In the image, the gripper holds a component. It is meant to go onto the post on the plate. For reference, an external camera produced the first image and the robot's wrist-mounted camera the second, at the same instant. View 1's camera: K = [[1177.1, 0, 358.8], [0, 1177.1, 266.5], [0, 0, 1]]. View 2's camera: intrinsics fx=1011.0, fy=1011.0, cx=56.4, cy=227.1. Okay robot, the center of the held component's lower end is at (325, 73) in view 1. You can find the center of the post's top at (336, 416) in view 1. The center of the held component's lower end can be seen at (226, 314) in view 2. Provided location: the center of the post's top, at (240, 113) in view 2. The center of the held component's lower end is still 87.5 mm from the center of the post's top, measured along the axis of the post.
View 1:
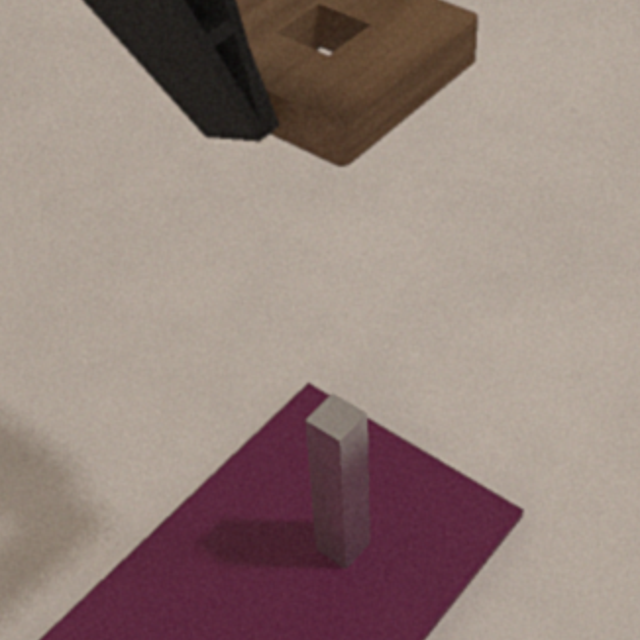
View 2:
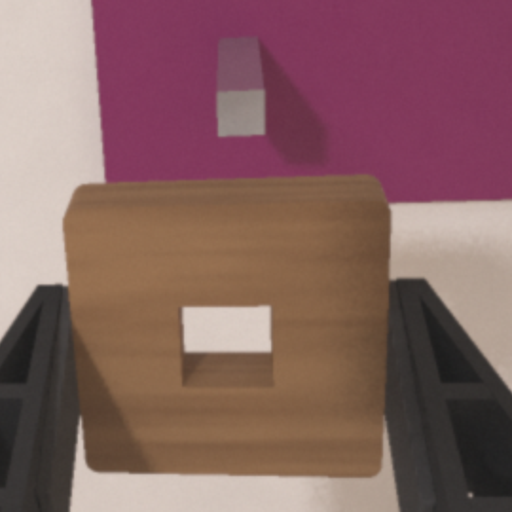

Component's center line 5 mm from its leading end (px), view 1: (324, 48)
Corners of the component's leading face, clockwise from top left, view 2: (71, 183), (381, 173), (372, 437), (94, 434)
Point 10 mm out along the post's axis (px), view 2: (241, 127)
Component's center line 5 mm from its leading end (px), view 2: (226, 332)
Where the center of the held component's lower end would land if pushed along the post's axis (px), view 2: (226, 117)
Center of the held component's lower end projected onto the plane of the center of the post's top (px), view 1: (341, 406)

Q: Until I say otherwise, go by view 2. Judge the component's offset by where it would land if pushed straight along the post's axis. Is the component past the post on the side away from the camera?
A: Yes

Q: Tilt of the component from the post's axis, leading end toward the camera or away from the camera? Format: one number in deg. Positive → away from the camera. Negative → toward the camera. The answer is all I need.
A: 0

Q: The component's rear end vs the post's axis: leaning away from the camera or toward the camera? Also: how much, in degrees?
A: 0°

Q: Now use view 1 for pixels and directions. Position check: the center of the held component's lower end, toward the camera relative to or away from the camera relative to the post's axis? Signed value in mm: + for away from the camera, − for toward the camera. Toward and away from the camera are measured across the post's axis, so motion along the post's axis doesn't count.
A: 2.8

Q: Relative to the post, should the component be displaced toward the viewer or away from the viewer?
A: Toward the viewer

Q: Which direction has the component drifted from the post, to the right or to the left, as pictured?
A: It has drifted to the right.

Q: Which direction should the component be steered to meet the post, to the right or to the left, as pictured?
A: It should be steered to the left.
